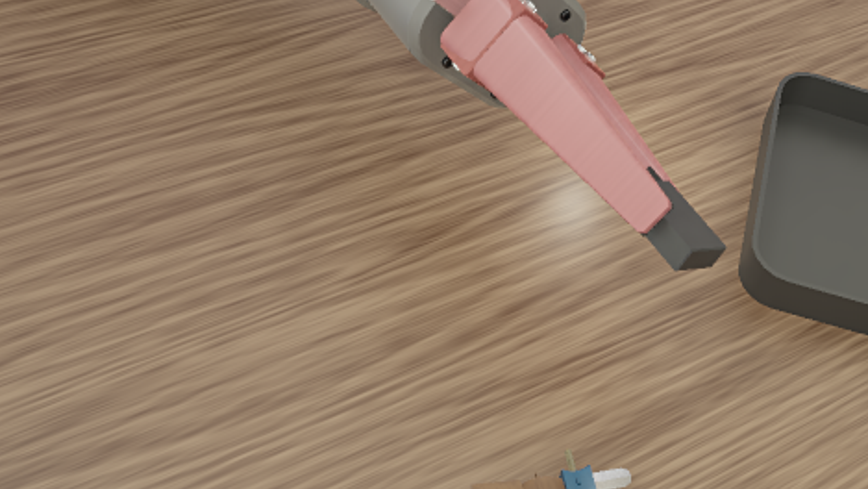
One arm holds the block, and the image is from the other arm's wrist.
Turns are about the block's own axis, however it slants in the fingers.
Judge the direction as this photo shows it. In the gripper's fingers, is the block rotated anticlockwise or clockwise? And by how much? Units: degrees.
19° anticlockwise
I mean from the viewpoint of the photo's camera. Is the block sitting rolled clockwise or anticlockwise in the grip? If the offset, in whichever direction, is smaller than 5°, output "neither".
anticlockwise
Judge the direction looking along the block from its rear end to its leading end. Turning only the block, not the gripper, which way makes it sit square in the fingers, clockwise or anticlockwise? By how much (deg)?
19° anticlockwise
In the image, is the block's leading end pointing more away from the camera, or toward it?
toward
